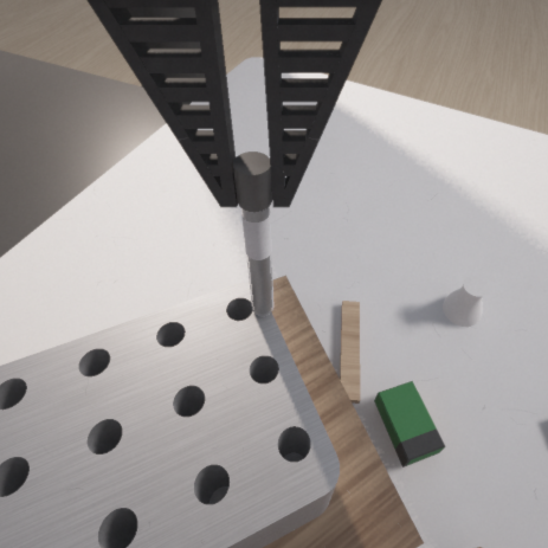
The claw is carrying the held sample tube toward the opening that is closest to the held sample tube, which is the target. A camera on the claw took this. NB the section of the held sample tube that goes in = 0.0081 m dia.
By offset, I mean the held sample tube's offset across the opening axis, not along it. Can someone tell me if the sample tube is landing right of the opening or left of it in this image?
It's landing right of it.
